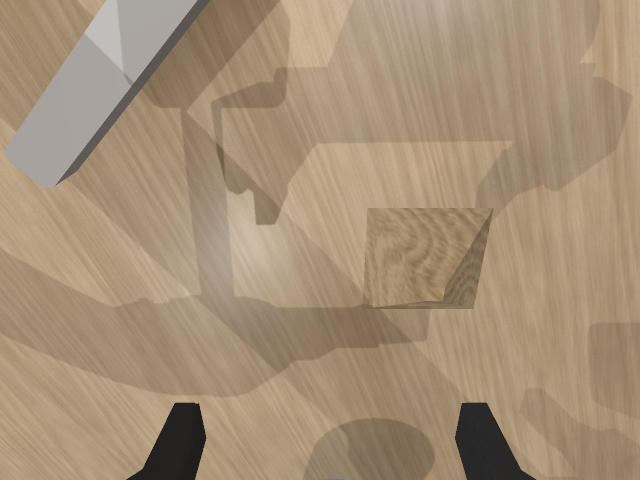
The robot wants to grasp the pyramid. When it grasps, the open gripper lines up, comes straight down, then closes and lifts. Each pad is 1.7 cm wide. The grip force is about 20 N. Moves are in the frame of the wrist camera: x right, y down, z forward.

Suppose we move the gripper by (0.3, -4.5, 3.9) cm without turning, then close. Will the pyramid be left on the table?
Yes.

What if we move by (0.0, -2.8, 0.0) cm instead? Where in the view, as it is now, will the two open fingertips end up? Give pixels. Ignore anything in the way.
(203, 334) and (457, 333)

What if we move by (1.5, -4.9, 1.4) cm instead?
(256, 266) and (488, 264)

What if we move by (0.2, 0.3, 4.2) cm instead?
(234, 386) and (430, 386)

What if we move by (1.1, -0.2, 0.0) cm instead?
(236, 416) and (491, 416)
